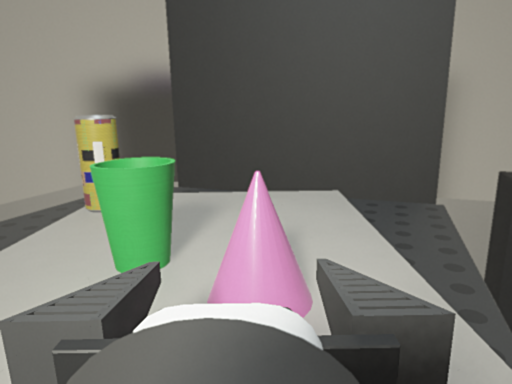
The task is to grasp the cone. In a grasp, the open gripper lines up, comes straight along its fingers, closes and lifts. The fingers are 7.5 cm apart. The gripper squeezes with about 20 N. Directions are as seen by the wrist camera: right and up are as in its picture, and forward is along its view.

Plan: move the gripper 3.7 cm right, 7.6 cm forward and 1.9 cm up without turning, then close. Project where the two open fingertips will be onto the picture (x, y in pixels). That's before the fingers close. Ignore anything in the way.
[243, 220] and [350, 218]

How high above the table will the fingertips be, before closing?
6.0 cm

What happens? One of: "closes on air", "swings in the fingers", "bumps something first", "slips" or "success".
bumps something first
